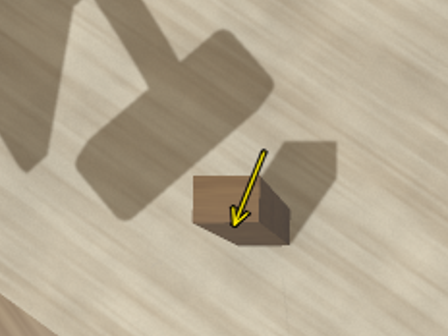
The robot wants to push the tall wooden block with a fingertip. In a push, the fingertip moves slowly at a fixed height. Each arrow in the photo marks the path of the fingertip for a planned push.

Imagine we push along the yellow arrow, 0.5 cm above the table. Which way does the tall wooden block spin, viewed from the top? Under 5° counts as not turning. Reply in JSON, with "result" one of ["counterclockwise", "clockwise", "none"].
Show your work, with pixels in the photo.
The push goes from (264, 152) to (234, 224).
In the photo, it goes mostly down.
The center of mass is at (247, 215). Projected to the push's height, it's at (262, 226).
The push's line passes left of the center of mass.
Pushing down, left of the center of mass, turns it counterclockwise.
Answer: {"result": "counterclockwise"}
